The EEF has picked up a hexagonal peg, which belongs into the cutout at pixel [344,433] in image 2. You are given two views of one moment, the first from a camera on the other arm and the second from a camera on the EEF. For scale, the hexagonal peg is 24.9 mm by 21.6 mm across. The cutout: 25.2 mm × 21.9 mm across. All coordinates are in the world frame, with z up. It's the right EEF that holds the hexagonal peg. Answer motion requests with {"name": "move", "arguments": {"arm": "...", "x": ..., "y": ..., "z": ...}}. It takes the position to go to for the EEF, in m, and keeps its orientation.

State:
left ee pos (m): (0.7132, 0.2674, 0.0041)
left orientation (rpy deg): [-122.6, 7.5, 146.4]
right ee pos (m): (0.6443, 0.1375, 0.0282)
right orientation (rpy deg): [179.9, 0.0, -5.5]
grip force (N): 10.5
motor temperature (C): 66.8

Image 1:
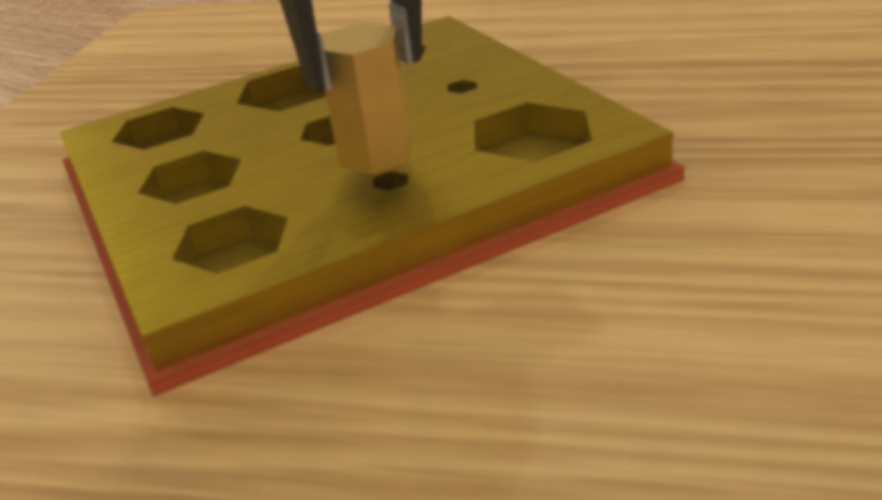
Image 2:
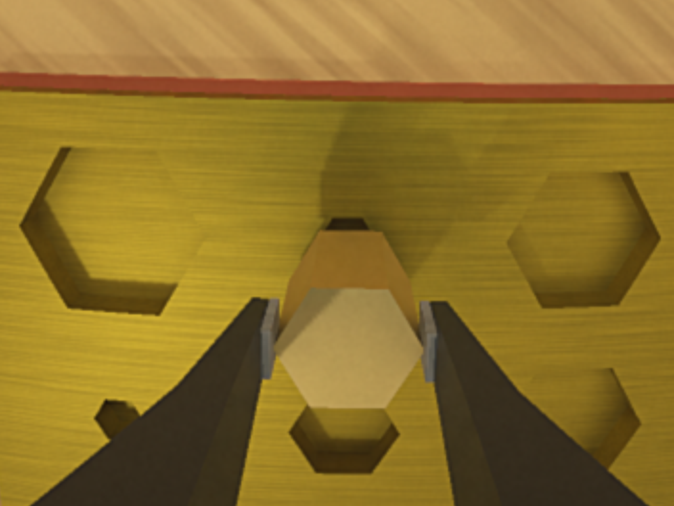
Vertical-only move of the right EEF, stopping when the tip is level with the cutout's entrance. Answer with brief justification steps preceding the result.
Now at (0.6443, 0.1375, 0.0282)
Move by (0.0000, 0.0000, -0.0067)
x: 0.6443 + 0.0000 = 0.6443
y: 0.1375 + 0.0000 = 0.1375
z: 0.0282 - 0.0067 = 0.0215
So: {"name": "move", "arguments": {"arm": "right", "x": 0.6443, "y": 0.1375, "z": 0.0215}}
